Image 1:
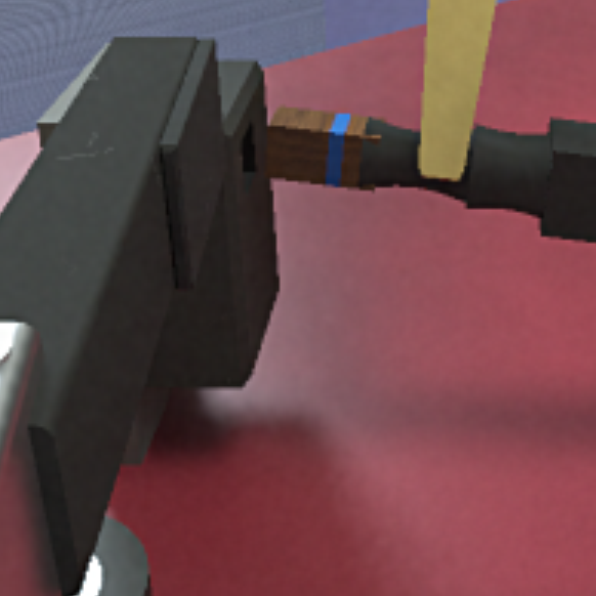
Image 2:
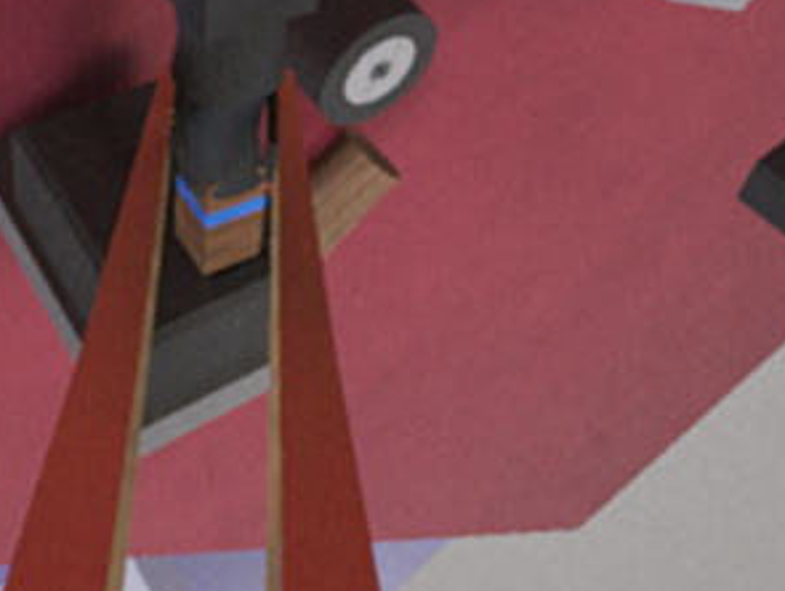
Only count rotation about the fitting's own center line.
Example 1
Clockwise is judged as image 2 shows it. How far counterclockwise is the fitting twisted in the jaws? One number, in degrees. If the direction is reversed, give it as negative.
31
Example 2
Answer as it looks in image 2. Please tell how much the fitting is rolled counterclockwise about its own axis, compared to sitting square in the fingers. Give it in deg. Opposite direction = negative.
31
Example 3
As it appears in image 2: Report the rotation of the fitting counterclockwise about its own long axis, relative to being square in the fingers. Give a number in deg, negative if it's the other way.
31
